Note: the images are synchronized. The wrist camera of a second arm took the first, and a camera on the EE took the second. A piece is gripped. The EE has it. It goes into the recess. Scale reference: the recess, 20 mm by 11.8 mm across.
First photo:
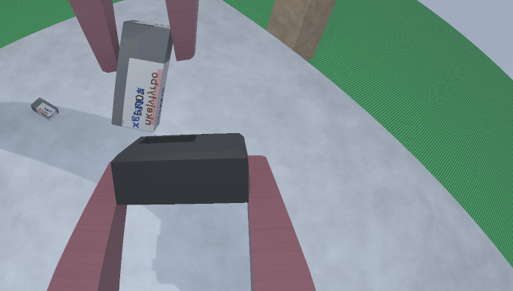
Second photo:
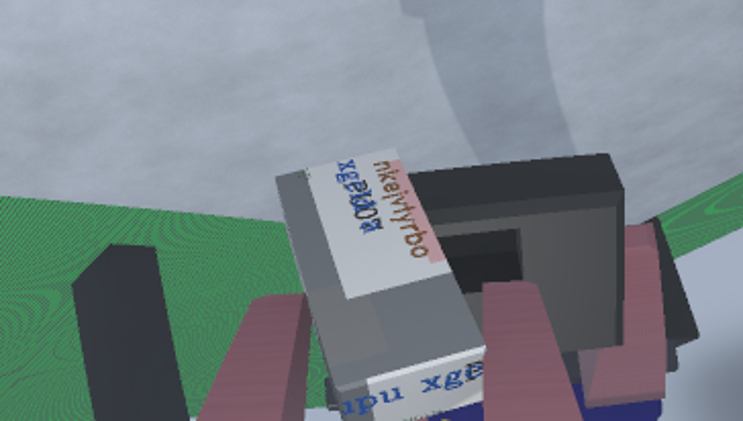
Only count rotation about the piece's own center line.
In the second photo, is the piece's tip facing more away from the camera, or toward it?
Away
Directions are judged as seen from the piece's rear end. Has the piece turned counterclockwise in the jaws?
No
